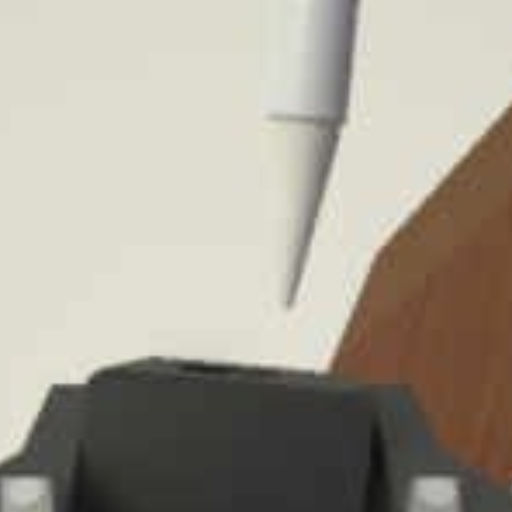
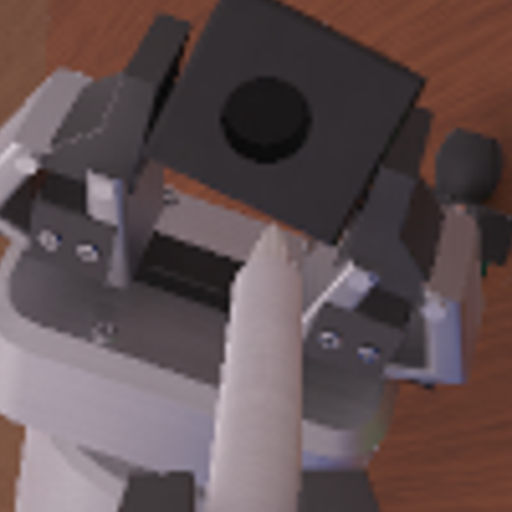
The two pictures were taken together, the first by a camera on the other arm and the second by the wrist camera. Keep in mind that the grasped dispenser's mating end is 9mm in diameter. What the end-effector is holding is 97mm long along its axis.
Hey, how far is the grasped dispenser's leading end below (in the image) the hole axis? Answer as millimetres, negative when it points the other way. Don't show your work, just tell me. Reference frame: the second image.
16.8
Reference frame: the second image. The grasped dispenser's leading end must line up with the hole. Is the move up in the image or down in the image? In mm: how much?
Up, 16.8 mm
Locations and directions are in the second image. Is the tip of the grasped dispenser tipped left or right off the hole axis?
Right
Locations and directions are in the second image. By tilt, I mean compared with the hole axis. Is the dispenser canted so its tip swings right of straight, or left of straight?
Right
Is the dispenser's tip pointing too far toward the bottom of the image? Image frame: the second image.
No
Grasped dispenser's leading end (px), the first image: (284, 308)
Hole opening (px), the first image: (226, 371)
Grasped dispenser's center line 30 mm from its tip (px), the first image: (310, 69)
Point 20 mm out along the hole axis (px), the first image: (237, 233)
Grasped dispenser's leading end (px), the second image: (272, 228)
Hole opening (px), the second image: (266, 120)
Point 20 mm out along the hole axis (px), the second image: (267, 136)
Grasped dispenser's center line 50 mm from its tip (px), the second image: (262, 372)
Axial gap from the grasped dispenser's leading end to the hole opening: 9.6 mm
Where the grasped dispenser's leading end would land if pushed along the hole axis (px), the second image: (271, 216)
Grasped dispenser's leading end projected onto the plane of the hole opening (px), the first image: (278, 384)
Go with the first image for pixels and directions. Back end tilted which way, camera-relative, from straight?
Toward the camera.
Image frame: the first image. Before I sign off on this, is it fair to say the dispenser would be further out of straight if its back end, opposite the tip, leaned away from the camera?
No
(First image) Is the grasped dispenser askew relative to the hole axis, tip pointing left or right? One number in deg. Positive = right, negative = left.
-1
